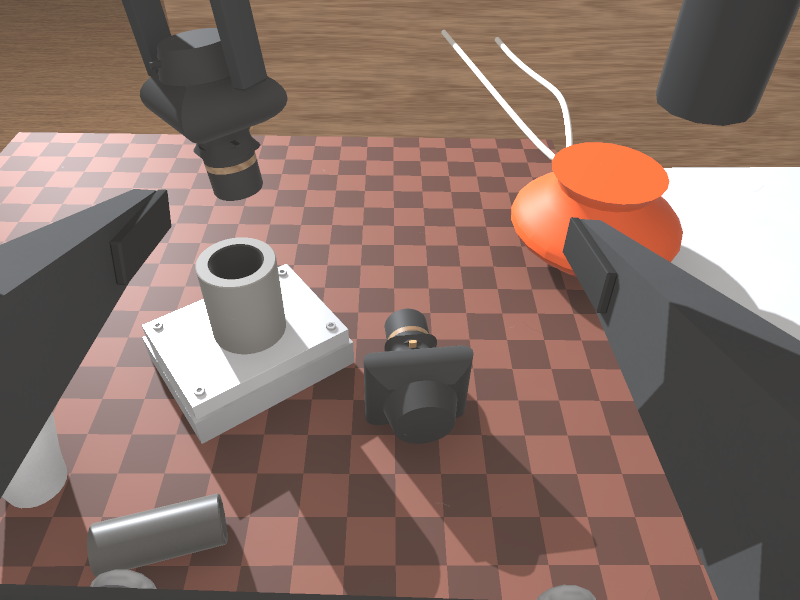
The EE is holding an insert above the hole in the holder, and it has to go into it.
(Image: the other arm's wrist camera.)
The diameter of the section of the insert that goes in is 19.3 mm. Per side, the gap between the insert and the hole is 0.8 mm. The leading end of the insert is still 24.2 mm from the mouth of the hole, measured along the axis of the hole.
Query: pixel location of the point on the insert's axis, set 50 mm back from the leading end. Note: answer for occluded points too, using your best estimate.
[200, 58]
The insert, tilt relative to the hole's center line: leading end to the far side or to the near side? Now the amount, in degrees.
near side, 6.9 deg
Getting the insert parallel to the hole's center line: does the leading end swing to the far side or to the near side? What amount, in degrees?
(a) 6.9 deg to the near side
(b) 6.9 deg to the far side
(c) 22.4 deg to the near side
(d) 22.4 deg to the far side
b
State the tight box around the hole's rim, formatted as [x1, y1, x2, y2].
[209, 244, 262, 278]
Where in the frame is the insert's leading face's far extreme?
[237, 179]
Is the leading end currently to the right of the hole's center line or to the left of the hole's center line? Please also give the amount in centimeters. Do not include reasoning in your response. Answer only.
right, 0.66 cm
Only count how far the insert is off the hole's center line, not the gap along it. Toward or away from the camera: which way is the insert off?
Away from the camera
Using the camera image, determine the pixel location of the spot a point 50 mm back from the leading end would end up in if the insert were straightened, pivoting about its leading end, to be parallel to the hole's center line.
[215, 62]
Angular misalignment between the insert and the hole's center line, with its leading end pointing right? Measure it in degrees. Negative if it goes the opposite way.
5.4
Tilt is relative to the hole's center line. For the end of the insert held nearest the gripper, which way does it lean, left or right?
left
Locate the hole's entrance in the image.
[236, 261]
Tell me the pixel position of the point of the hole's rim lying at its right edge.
[262, 256]
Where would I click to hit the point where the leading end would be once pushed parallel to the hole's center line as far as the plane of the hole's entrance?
[248, 238]
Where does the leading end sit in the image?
[239, 189]
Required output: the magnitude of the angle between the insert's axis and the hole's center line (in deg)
8.8 deg
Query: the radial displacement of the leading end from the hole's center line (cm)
1.50 cm
